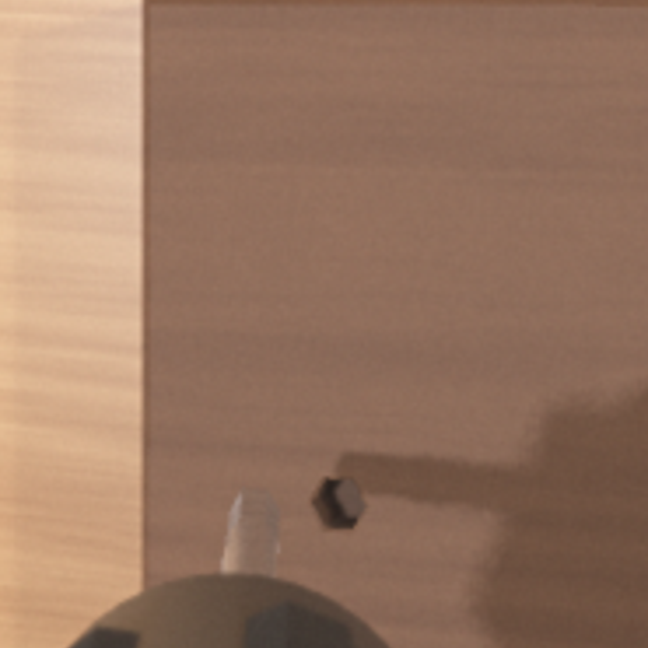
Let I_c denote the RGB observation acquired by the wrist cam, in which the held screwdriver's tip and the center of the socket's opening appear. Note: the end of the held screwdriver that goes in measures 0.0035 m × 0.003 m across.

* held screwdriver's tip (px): [255, 509]
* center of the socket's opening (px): [338, 504]
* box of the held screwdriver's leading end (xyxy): [232, 487, 278, 530]
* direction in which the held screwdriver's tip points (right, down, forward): [-0.02, -0.01, 1.00]
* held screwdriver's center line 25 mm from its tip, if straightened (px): [130, 605]
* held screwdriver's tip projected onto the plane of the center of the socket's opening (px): [310, 466]

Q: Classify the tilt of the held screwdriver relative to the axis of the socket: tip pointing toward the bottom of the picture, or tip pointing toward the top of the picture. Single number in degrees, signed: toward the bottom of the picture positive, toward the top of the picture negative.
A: 0

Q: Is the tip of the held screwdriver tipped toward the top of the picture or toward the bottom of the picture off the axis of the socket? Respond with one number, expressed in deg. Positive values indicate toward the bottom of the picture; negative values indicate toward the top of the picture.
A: 0

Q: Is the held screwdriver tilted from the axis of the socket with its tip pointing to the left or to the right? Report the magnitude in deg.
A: left, 16°

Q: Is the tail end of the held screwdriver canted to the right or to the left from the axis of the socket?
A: right

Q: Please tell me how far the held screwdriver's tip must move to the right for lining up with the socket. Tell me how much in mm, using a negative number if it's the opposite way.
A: 2.2

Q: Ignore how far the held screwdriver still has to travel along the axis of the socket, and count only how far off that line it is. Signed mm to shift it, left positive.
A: -2.2 mm

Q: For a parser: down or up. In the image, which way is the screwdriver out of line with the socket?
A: up
